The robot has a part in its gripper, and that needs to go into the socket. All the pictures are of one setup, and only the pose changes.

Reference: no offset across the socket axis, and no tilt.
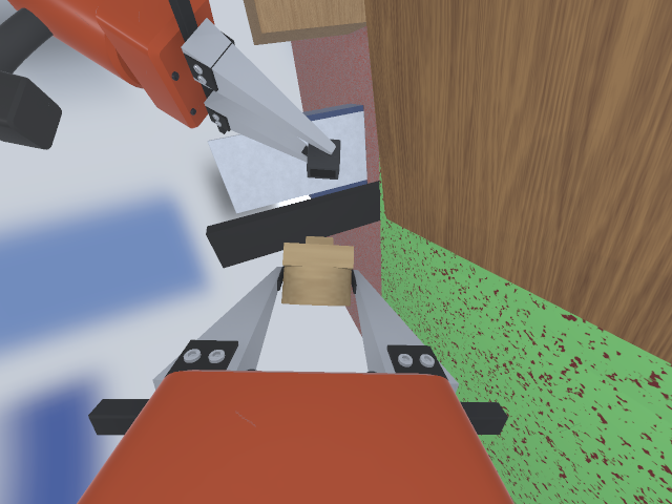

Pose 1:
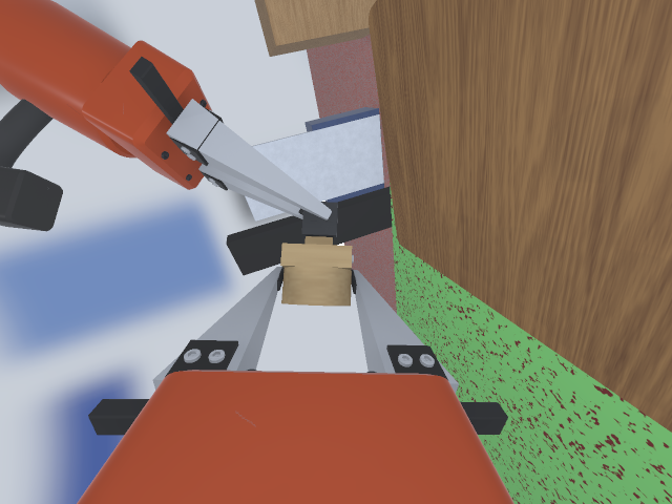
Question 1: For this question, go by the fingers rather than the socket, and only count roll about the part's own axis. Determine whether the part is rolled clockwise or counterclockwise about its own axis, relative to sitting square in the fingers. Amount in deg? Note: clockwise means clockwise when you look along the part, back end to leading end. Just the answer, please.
Counterclockwise, 4 degrees
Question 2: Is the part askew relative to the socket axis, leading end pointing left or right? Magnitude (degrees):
0 degrees
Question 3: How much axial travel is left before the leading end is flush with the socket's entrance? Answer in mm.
1 mm

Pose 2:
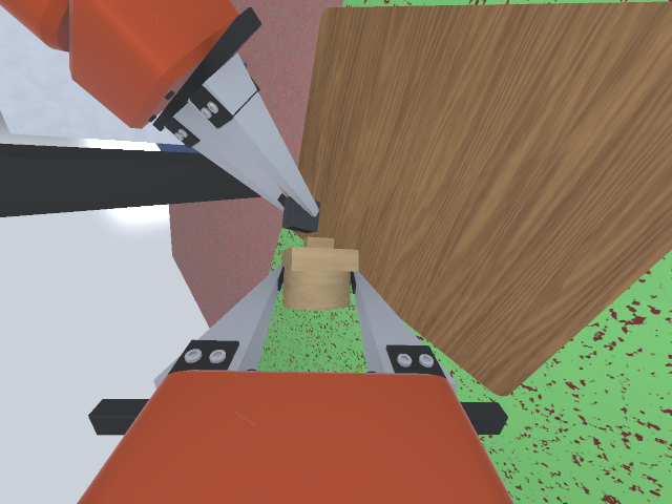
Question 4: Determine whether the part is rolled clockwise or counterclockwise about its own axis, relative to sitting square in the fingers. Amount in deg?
Clockwise, 18 degrees
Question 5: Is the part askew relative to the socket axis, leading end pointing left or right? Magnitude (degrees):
Left, 5 degrees
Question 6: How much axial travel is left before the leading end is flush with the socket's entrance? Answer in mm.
9 mm

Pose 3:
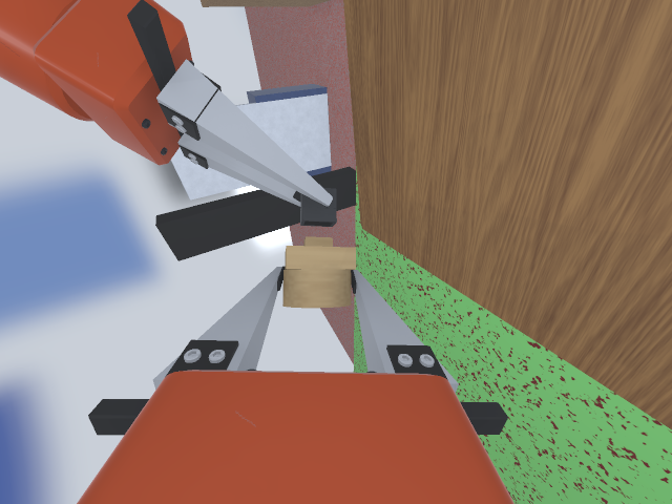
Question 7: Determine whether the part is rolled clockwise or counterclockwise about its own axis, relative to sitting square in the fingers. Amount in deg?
Clockwise, 9 degrees
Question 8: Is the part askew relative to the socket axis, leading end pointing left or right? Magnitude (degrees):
0 degrees
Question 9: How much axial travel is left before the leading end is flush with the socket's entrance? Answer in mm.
11 mm

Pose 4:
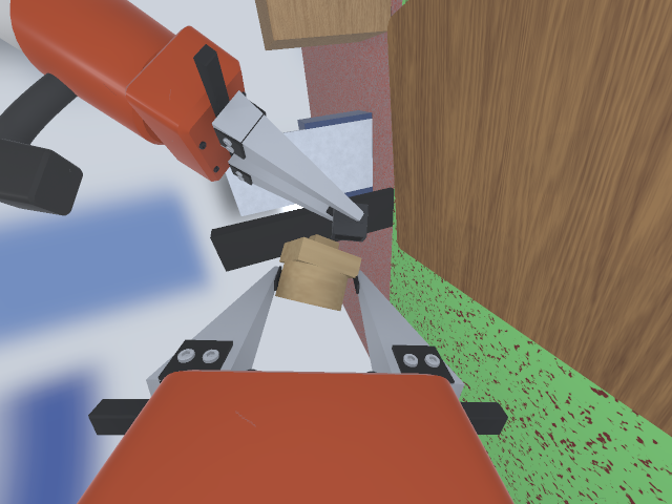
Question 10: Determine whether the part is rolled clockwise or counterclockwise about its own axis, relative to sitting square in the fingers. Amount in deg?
Clockwise, 27 degrees
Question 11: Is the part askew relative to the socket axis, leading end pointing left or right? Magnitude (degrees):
Right, 9 degrees
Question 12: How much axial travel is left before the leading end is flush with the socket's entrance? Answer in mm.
3 mm

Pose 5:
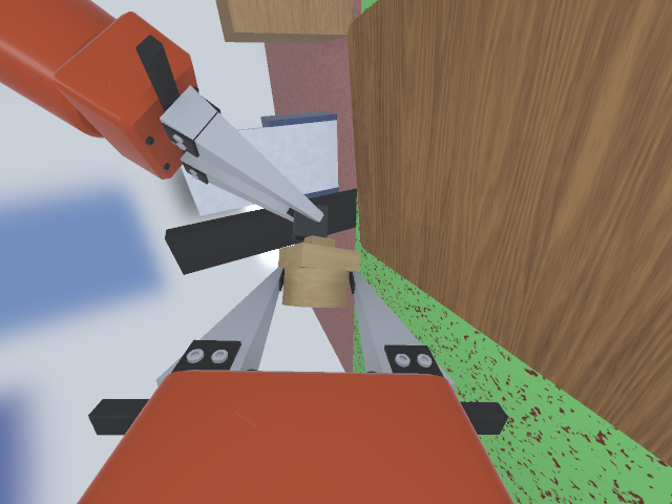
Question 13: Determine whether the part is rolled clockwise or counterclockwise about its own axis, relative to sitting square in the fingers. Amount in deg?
Clockwise, 31 degrees
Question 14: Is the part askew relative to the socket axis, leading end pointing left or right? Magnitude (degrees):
0 degrees
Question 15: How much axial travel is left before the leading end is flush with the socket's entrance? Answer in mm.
1 mm

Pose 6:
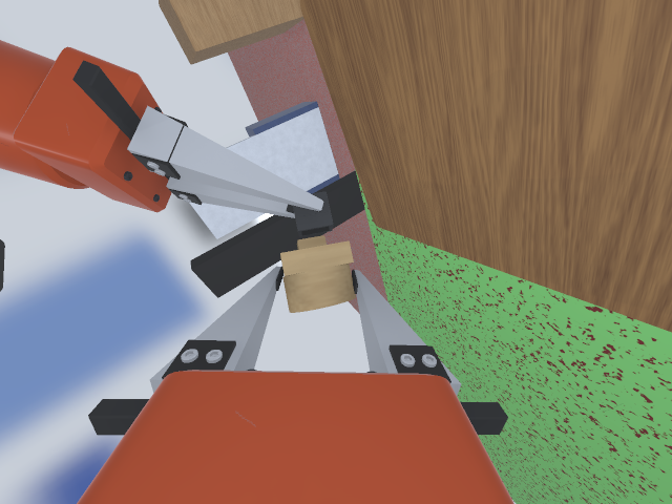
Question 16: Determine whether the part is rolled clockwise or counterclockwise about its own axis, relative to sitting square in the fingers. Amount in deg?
Clockwise, 8 degrees
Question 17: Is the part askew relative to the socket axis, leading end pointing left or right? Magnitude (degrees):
0 degrees
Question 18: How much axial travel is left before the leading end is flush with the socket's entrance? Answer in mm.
4 mm

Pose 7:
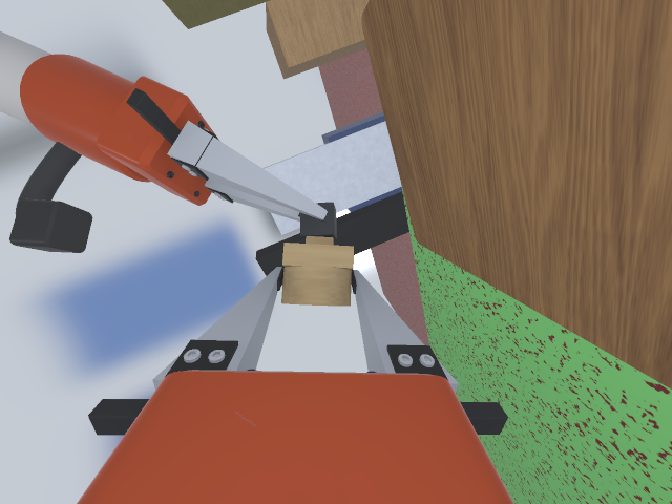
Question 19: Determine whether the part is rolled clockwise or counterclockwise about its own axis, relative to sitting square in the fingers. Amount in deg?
0 degrees
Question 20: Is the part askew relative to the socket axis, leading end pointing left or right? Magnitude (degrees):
Right, 3 degrees
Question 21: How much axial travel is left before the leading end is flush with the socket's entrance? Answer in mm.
1 mm
